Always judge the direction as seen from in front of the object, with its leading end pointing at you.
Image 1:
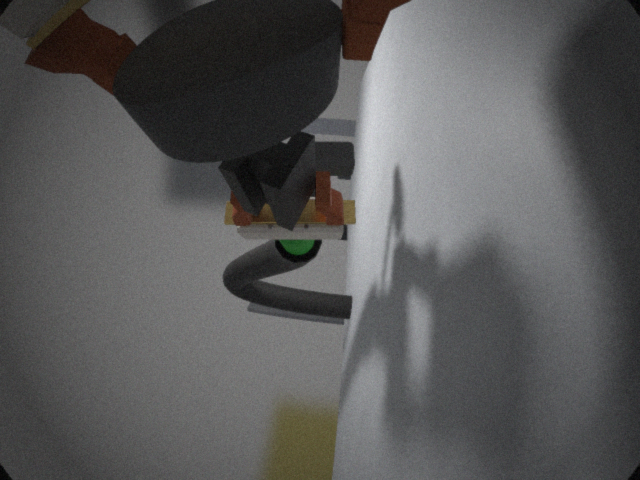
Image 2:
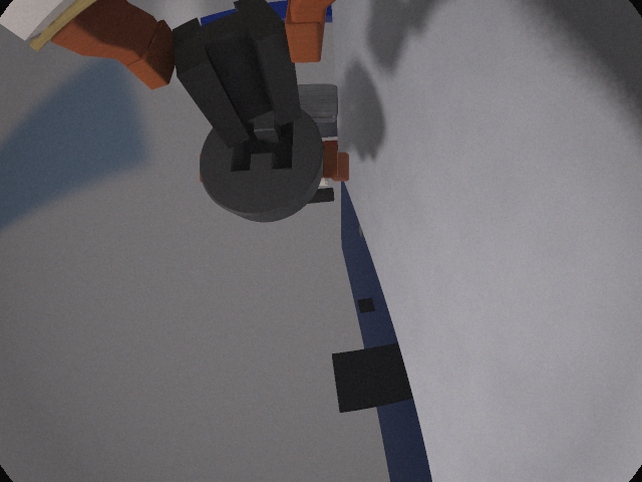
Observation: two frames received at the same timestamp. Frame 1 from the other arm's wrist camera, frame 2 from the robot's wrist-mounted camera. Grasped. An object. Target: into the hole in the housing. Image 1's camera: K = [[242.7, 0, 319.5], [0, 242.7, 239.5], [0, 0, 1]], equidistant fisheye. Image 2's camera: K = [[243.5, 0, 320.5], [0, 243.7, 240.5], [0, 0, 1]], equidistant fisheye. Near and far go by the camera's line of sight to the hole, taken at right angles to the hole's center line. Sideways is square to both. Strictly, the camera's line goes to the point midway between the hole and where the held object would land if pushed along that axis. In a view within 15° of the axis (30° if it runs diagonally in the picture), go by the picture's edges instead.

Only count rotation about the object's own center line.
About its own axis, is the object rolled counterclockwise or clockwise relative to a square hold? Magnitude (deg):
24 degrees clockwise
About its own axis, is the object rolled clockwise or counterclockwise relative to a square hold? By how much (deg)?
24 degrees clockwise
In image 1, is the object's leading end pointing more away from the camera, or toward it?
toward
